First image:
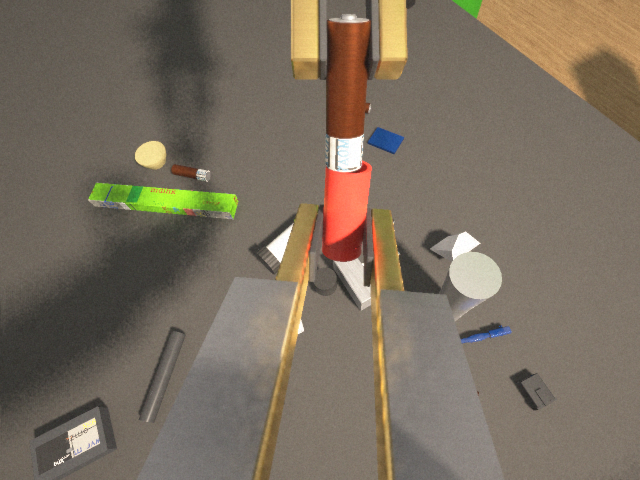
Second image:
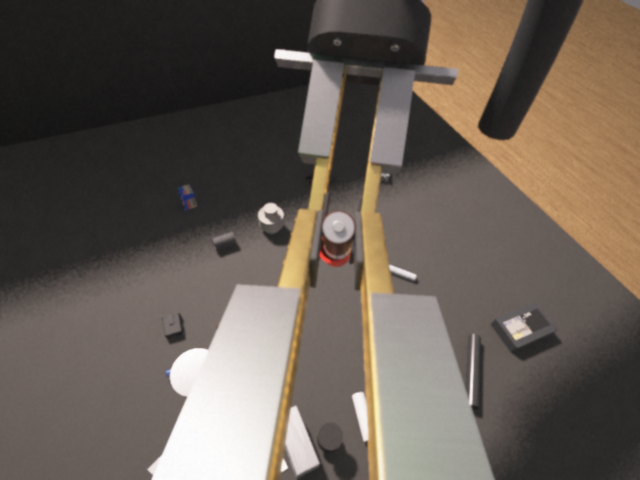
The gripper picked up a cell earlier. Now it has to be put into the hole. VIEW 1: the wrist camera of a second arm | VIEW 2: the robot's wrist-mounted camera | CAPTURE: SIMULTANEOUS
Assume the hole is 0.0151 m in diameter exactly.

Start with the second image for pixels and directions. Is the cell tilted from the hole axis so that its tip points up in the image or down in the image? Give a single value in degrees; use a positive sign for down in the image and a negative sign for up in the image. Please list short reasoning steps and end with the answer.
Tip at x=337, y=246
50 mm back along its center line: x=338, y=227
If it were straight, that would be at x=333, y=233
The difference has a component of 5.9 px up in the image
At about 2.39 px/mm, that's 5.9 / 2.39 = 2.5 mm
Its rear end leans asin(2.5 / 50) = 3° that way, so its tip points down in the image
Final answer: 3
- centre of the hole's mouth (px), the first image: x=348, y=166
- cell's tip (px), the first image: x=343, y=164
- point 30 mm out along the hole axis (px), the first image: x=355, y=86
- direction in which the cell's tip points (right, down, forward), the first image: [0.00, 0.81, 0.58]
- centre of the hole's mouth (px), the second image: x=333, y=246
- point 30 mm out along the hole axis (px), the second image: x=330, y=239
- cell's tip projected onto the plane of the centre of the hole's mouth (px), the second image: x=337, y=246
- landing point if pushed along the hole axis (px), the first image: x=343, y=166
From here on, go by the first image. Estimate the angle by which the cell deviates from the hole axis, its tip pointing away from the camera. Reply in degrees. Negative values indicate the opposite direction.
3
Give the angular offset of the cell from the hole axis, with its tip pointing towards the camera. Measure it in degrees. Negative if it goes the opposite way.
-3
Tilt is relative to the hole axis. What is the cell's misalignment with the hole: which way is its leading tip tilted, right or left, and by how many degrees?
Right, 2 degrees
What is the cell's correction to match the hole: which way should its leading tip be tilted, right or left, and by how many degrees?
Left, 2 degrees
